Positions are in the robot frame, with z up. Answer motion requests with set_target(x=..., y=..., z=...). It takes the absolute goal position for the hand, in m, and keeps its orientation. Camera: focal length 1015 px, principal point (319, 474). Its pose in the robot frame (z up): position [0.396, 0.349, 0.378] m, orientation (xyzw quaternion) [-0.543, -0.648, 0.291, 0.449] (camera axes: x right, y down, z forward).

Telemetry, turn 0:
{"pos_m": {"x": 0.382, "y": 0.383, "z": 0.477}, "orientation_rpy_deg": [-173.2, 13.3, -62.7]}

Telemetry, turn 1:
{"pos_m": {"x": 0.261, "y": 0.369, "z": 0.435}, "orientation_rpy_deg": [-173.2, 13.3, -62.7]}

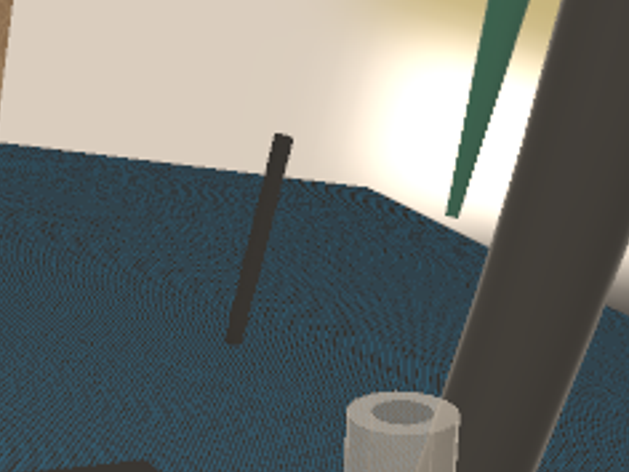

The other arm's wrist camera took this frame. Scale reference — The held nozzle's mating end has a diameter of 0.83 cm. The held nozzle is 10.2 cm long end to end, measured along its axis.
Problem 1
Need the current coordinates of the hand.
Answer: {"x": 0.261, "y": 0.369, "z": 0.435}
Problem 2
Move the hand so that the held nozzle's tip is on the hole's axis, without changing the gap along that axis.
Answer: set_target(x=0.259, y=0.364, z=0.434)
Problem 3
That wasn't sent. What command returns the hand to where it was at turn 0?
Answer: set_target(x=0.382, y=0.383, z=0.477)
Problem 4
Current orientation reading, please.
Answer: [-173.2, 13.3, -62.7]
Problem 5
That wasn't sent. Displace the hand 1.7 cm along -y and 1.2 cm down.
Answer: set_target(x=0.261, y=0.352, z=0.423)
